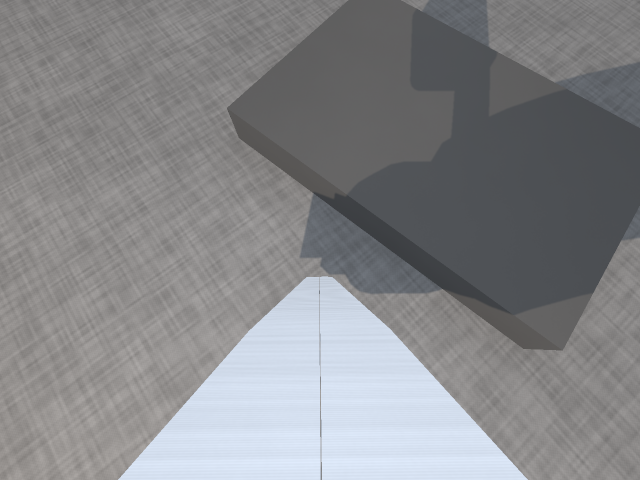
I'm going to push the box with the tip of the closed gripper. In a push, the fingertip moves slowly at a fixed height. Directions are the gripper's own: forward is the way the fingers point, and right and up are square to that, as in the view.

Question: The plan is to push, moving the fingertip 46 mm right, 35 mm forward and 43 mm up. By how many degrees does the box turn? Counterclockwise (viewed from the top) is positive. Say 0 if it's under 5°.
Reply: 0

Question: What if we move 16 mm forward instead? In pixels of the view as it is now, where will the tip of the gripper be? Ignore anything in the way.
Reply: (319, 264)

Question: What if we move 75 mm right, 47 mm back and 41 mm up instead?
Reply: (623, 219)
